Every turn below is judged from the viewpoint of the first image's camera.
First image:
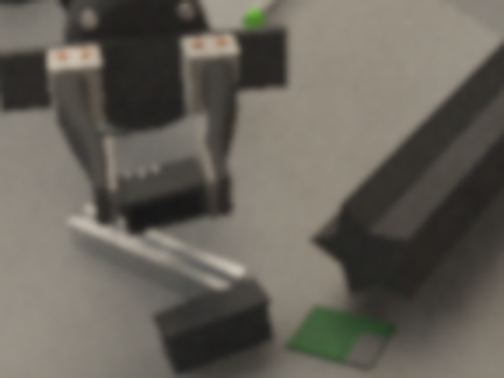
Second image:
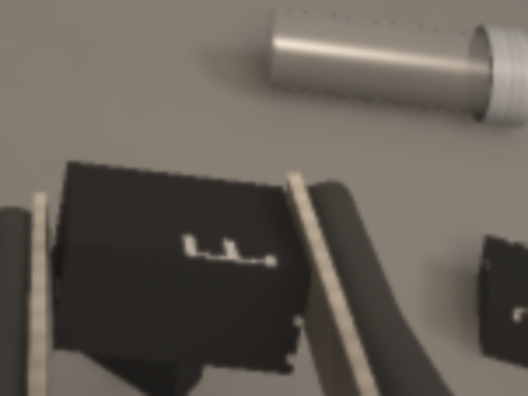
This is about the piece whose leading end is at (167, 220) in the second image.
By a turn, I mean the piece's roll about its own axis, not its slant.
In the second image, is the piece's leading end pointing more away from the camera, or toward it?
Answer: away
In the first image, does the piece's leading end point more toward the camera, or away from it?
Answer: toward
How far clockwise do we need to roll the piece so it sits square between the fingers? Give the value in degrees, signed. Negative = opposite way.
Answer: 12.2
